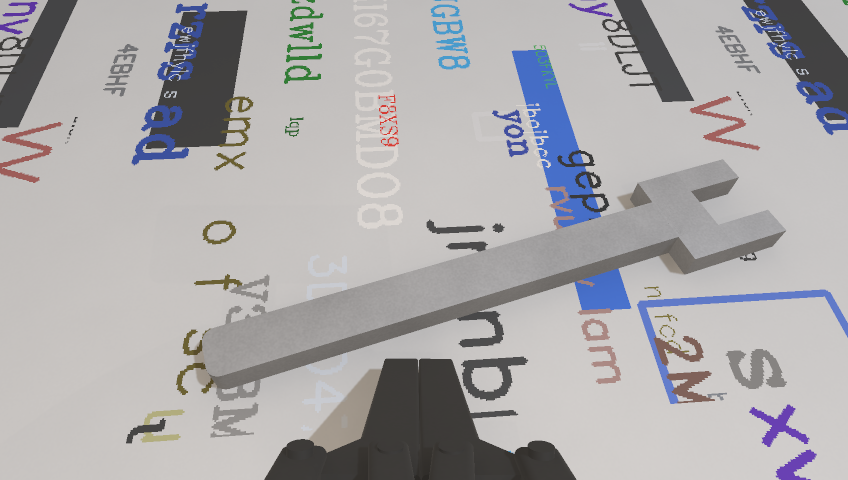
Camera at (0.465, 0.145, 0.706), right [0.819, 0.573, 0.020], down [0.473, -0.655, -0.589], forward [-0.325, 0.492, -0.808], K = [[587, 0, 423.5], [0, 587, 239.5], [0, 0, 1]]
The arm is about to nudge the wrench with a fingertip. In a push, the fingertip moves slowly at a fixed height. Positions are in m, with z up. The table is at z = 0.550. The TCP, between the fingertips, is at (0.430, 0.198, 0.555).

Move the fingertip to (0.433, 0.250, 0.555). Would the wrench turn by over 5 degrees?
Yes

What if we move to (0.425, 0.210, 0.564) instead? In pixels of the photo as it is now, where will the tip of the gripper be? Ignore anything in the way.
(429, 321)

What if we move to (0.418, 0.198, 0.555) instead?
(380, 356)

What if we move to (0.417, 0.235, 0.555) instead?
(453, 263)

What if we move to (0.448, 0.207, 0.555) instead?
(492, 390)

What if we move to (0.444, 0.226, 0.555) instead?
(512, 331)

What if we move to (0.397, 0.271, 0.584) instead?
(469, 101)
